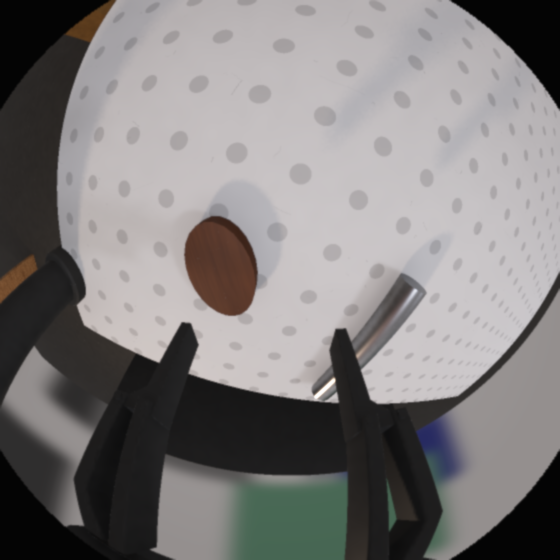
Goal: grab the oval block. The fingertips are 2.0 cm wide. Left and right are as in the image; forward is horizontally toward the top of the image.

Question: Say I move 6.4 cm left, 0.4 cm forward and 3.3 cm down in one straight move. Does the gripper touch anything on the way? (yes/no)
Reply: no

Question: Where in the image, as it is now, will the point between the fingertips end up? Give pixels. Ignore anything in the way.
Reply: (182, 297)
